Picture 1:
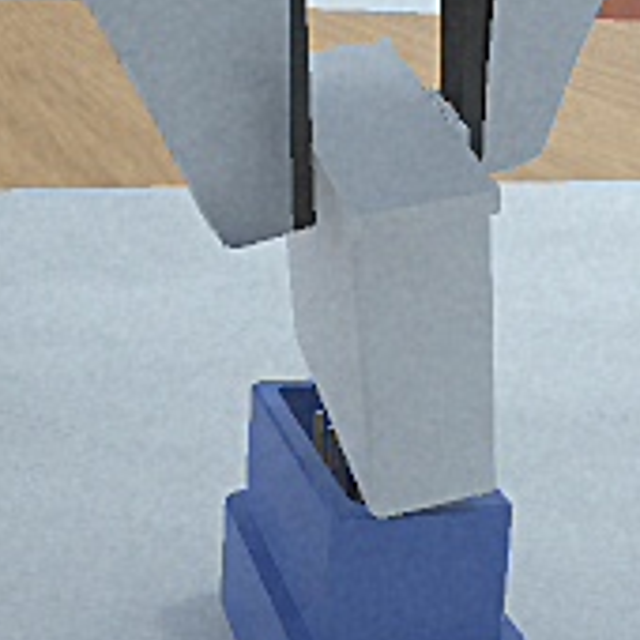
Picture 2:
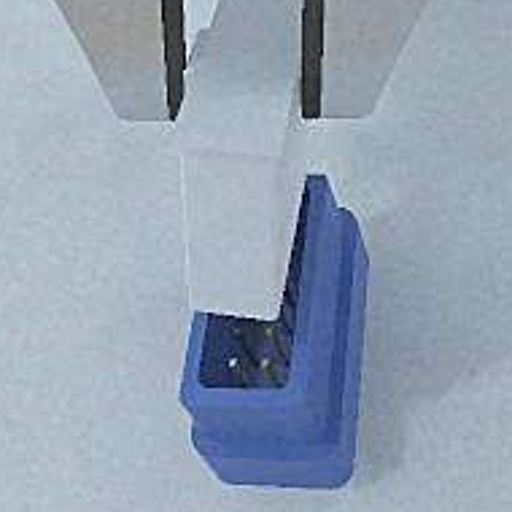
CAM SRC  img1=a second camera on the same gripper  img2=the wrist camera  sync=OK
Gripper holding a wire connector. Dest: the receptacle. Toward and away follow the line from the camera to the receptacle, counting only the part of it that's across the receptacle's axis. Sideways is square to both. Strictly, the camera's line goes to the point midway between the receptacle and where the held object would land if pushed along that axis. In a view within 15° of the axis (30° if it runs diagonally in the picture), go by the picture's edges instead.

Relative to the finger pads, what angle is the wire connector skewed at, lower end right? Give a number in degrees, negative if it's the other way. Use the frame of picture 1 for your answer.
0
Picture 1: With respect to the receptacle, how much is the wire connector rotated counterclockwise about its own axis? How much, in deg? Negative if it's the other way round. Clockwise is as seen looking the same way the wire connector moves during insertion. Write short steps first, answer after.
Across its lower end, its midline runs from [329, 419] to [446, 393]
Matched to the receptacle, that would run from [329, 419] to [446, 392]
So it's rolled about 0°
=> 0
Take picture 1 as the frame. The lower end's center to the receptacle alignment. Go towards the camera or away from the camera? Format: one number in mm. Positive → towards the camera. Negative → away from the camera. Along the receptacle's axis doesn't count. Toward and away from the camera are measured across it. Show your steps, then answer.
Picture 1: lower end at [388, 406], receptacle at [370, 436]
Picture 2: lower end at [252, 232], receptacle at [256, 280]
Let g be the gap along the axis, d the offset away from picture 1's camera, and s the offset to the right in picture 1
s ≈ 1.4 mm
In picture 1 it looks 2.8 mm out along the axis: 0.93 g + 0.36 d = 2.8
In picture 2 it looks 2.3 mm across the axis (right is positive): -0.76 d - 0.65 s = 2.3
Solving: g = 4.6 mm, d = -4.2 mm
=> -4.2
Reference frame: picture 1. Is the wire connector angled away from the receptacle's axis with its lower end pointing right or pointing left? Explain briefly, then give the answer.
Lower end at [388, 406]
20 mm back along its center line: [376, 212]
If it were straight, that would be at [403, 186]
The difference has a component of 25.2 px left
At about 11.75 px/mm, that's 25.2 / 11.75 = 2.1 mm
Its upper end leans asin(2.1 / 20) = 6° that way, so its lower end points right
=> Right
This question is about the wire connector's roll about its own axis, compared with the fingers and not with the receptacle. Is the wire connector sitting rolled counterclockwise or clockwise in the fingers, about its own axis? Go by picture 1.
Clockwise
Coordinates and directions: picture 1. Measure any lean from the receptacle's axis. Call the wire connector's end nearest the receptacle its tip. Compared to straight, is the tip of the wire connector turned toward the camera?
No
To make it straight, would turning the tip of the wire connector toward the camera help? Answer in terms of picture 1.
Yes
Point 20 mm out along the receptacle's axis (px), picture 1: [385, 225]
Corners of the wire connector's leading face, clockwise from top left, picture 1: [293, 333], [401, 310], [500, 491], [372, 523]
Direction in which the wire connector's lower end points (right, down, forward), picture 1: [0.04, 0.89, 0.45]
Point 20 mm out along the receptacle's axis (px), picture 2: [215, 199]
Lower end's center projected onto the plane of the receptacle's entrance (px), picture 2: [260, 249]
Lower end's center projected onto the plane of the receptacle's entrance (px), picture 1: [384, 455]
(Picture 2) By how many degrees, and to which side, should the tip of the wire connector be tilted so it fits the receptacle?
17° to the right
